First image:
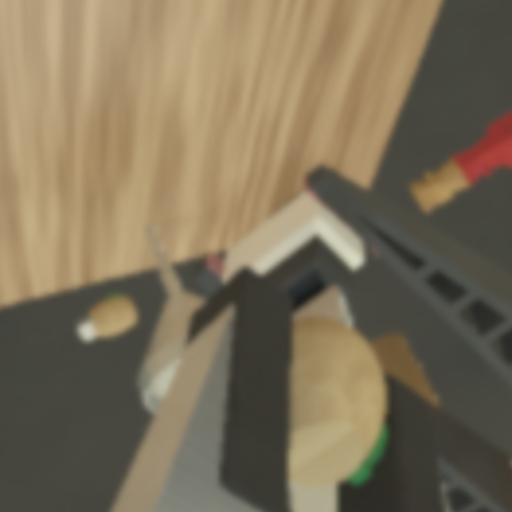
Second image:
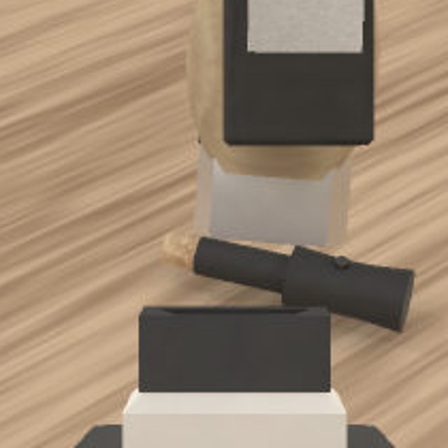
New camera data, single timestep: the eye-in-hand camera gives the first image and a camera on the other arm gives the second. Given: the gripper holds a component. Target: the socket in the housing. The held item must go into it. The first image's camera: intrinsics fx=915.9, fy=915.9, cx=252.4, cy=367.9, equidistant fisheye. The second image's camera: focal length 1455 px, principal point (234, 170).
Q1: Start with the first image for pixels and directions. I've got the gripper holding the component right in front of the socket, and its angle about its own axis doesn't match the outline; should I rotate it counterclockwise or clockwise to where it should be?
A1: Rotate it 3° counterclockwise.
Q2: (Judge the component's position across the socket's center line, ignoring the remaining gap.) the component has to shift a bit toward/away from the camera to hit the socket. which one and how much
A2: away, 2.1 mm
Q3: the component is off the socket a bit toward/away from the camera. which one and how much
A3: toward, 2.1 mm
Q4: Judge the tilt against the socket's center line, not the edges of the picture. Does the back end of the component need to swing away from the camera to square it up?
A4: Yes
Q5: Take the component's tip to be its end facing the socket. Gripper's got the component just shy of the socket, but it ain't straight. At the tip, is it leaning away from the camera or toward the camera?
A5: Away
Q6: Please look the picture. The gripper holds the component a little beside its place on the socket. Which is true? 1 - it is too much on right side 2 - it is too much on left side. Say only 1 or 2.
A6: 1
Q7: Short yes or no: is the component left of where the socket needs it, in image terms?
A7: No
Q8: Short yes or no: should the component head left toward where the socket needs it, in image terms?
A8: Yes
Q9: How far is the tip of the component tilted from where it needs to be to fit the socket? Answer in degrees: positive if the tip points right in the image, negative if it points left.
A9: -3°
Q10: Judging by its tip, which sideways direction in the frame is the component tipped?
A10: Left
